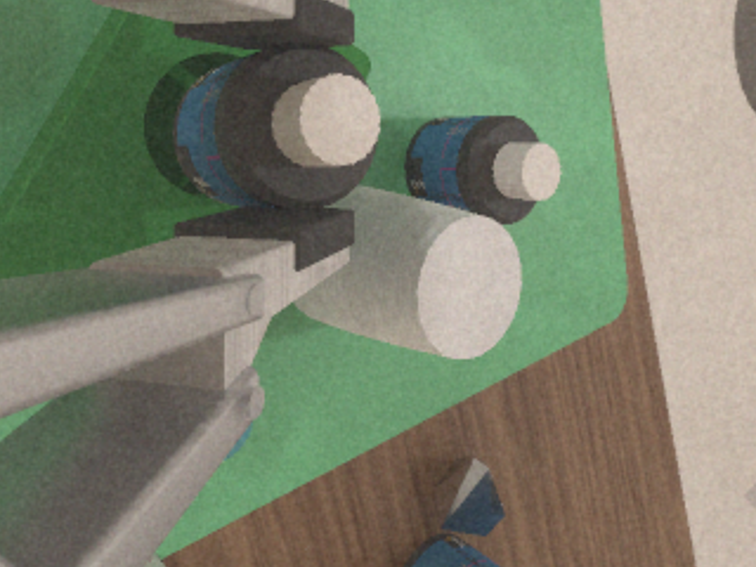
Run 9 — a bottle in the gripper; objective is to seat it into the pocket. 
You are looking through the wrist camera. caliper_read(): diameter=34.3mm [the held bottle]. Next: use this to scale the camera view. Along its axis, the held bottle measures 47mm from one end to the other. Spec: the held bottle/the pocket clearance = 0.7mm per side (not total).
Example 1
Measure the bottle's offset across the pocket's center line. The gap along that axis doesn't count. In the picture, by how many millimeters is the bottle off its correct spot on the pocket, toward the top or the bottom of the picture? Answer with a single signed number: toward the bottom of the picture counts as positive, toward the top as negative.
+2 mm
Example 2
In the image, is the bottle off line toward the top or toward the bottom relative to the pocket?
Toward the bottom
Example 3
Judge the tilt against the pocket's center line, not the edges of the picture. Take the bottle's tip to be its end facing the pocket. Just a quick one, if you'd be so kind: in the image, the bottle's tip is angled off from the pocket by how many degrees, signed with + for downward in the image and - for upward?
+3.3°
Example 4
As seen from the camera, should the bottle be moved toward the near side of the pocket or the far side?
near
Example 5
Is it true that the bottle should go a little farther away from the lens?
No
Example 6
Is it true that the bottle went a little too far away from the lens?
Yes
